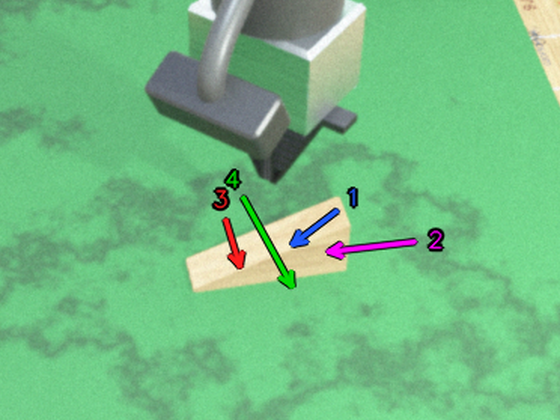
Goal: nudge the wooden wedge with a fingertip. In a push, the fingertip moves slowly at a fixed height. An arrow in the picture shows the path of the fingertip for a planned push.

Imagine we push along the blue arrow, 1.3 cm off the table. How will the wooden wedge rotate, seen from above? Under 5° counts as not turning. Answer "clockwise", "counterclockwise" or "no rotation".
clockwise
